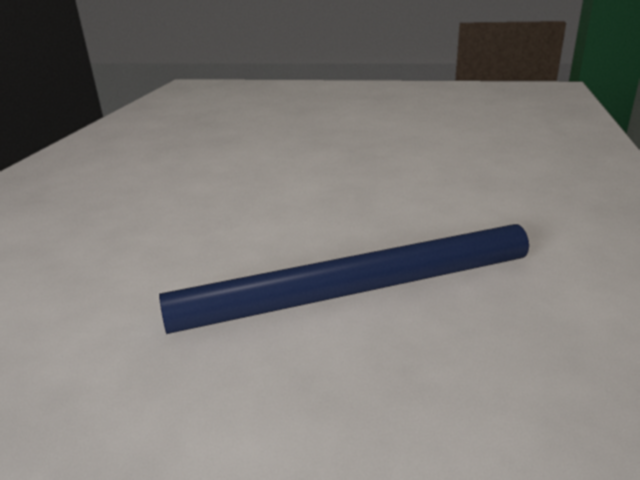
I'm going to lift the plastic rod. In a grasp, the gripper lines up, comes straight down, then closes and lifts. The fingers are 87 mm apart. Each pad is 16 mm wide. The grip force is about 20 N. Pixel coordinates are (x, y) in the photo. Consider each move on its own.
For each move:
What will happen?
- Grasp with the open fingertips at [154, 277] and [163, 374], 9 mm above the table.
It's held firmly, and lifts cleanly.
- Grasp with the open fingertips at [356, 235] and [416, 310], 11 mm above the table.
It's held firmly, and lifts cleanly.
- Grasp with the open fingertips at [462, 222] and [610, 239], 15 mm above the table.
A finger catches its edge, and pushes it aside.
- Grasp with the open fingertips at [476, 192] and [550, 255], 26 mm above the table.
The fingers miss it, and close on air.
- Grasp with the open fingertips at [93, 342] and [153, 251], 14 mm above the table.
The fingers miss it, and close on air.
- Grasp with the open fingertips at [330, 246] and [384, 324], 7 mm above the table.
It's held firmly, and lifts cleanly.
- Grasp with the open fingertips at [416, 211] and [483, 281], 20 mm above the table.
It slips out of the fingers as they lift.
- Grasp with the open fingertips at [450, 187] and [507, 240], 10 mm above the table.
A finger hits the plastic rod on the way in.
